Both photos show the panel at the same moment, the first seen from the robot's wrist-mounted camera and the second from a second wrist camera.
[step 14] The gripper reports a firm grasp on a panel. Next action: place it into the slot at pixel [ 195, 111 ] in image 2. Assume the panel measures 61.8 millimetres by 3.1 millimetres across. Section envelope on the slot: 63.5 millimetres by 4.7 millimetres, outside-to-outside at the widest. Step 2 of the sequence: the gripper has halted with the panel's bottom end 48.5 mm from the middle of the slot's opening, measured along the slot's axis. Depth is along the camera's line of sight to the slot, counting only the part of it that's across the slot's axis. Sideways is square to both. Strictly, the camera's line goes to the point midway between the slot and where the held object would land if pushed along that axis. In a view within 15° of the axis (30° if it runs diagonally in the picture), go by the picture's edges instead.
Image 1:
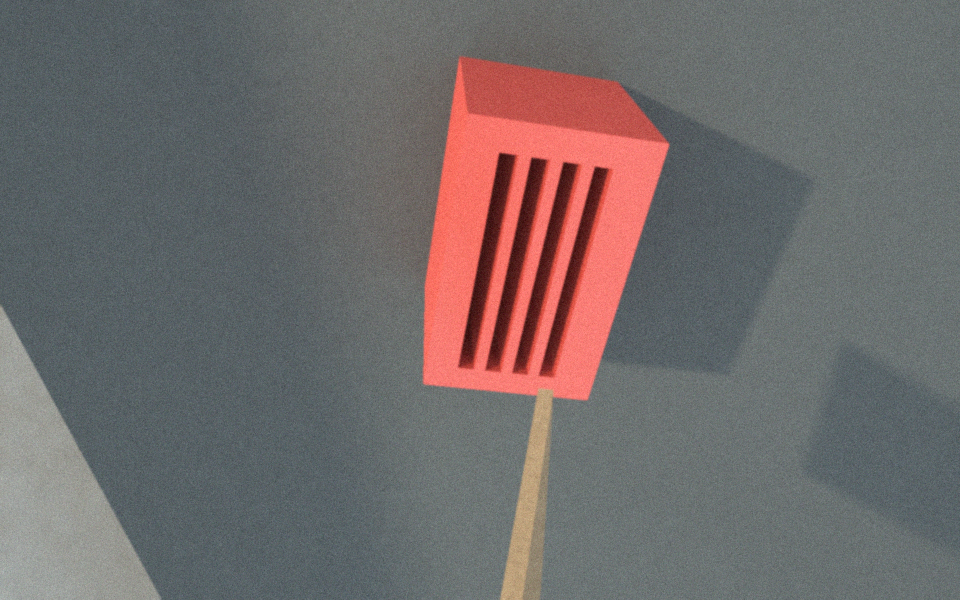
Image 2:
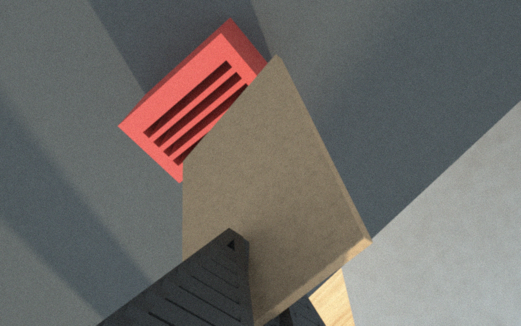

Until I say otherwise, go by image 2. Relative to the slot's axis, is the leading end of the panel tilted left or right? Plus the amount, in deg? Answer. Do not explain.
Left, 12.6 degrees
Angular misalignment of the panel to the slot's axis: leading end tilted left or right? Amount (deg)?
Left, 12.6 degrees
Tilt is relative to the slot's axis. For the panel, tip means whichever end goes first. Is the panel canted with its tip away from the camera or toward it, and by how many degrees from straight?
Tip toward the camera, 5.1°
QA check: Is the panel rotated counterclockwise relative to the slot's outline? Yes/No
Yes
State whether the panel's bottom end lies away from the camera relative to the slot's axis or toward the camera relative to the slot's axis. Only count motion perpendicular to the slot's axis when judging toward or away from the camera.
Toward
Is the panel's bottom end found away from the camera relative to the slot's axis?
No
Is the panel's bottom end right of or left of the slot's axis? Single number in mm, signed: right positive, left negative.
14.7
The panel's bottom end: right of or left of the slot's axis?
Right
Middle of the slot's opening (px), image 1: (544, 278)
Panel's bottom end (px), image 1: (539, 498)
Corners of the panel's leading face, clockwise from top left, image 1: (538, 387), (553, 389), (540, 589), (528, 587)
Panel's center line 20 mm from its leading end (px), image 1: (528, 573)
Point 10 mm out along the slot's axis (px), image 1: (549, 298)
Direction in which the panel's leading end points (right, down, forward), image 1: [0.18, -0.51, 0.84]
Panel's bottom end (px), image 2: (228, 113)
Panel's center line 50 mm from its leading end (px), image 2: (243, 195)
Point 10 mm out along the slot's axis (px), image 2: (192, 118)
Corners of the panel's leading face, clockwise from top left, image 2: (275, 53), (281, 58), (188, 164), (182, 161)
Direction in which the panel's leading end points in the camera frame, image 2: [-0.15, -0.61, 0.78]
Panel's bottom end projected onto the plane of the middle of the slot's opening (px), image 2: (236, 80)
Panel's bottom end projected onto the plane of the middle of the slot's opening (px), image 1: (517, 366)
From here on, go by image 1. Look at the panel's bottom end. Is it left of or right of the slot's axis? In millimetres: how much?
Left, 11.8 mm
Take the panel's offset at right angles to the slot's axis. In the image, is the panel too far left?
Yes
